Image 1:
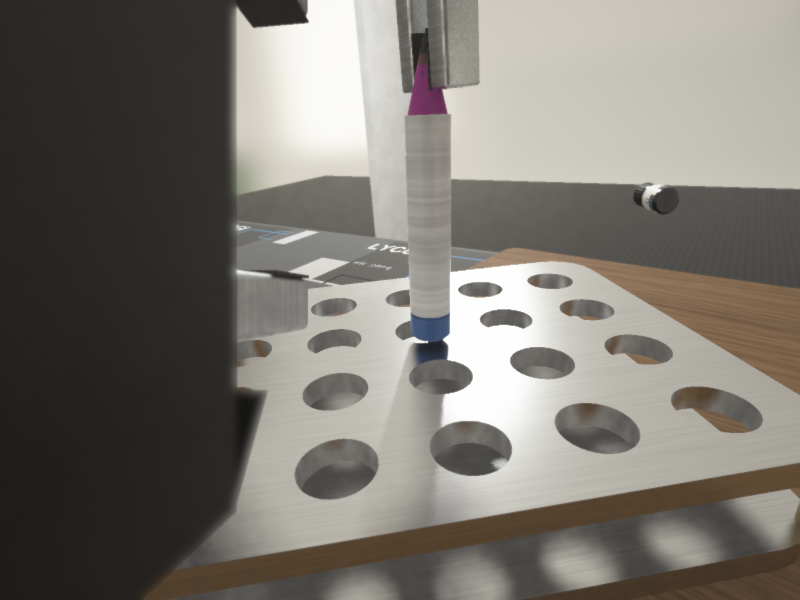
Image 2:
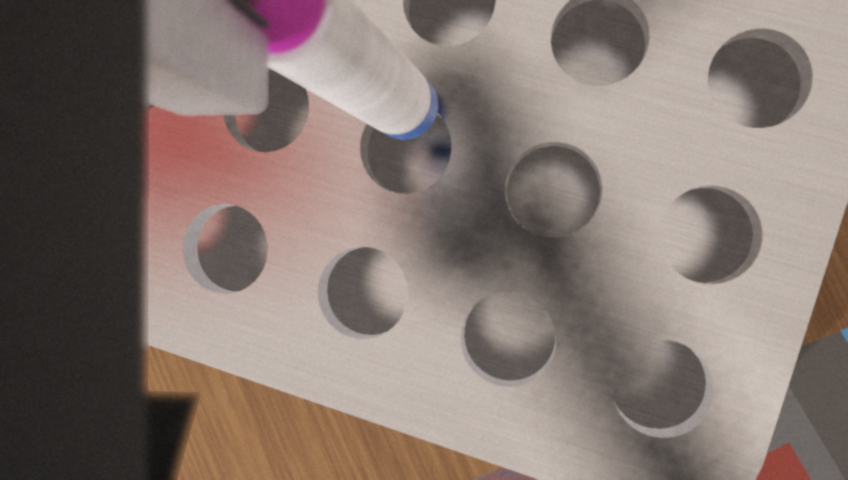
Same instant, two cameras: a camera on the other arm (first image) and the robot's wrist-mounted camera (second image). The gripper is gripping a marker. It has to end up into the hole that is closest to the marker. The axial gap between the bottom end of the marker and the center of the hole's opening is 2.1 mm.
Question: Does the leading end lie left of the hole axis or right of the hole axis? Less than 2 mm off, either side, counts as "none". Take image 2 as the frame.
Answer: none
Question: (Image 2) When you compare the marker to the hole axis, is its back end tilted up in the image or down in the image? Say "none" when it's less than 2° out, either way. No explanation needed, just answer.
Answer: none
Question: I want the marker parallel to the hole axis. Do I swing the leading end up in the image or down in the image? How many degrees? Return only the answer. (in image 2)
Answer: Up, 0.1°
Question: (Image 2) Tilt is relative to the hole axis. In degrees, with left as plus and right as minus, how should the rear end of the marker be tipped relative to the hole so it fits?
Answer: -2.0°
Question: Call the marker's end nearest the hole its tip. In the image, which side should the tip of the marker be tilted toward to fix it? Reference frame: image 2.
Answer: Left
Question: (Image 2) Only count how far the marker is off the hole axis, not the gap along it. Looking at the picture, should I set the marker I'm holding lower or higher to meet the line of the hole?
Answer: lower
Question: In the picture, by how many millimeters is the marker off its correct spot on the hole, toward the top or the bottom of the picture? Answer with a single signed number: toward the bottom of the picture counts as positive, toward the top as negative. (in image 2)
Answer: -8.1 mm
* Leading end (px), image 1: (430, 334)
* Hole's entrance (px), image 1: (421, 330)
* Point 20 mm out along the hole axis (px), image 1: (418, 279)
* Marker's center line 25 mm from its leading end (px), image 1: (429, 266)
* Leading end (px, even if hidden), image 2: (405, 106)
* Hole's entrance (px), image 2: (405, 147)
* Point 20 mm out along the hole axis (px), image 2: (386, 134)
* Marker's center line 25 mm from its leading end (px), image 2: (375, 82)
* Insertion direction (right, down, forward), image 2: [0.15, 0.00, 0.99]
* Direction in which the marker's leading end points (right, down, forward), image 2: [0.19, 0.00, 0.98]
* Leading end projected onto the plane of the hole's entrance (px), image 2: (407, 108)
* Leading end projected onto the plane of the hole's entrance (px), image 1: (430, 339)
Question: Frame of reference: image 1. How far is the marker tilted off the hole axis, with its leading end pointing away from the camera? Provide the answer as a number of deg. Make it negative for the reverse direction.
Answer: -0.8
